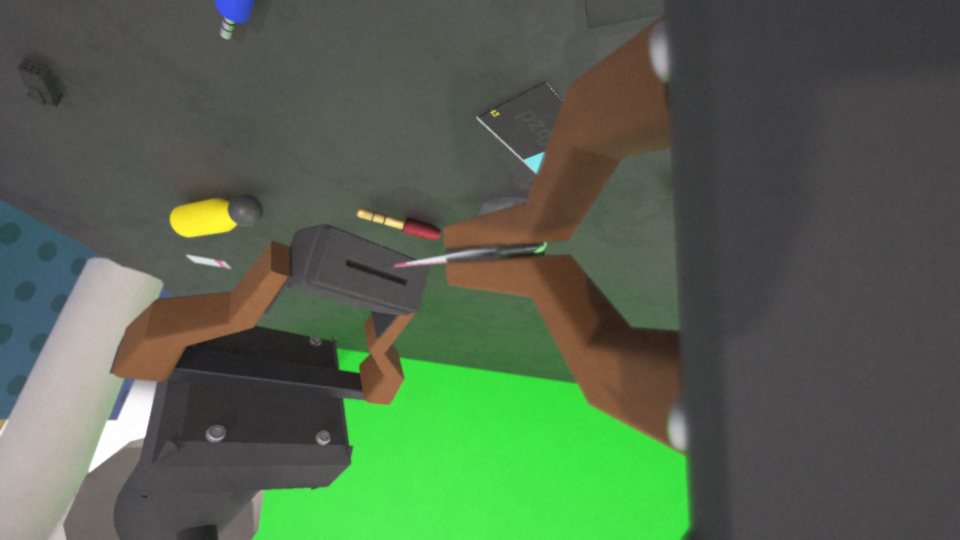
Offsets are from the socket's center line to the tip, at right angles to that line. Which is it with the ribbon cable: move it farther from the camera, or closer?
Move it closer to the camera, 4.1 mm.

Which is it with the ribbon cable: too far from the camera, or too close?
Too far from the camera, 4.1 mm.

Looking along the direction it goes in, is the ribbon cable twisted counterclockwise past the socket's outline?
Yes.

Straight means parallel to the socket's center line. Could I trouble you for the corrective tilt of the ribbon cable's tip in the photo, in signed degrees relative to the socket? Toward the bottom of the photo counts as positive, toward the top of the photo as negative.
-3°

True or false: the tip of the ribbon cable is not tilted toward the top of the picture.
True

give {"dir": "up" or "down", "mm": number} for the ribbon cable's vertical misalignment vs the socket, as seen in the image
{"dir": "up", "mm": 2.0}

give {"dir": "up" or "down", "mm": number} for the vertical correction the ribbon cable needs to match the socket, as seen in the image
{"dir": "down", "mm": 2.0}

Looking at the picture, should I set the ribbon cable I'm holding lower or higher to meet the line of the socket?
lower

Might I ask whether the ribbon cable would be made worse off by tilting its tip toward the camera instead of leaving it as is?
No

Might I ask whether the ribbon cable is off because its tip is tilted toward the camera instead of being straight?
No

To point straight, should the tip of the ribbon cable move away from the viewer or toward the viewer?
toward
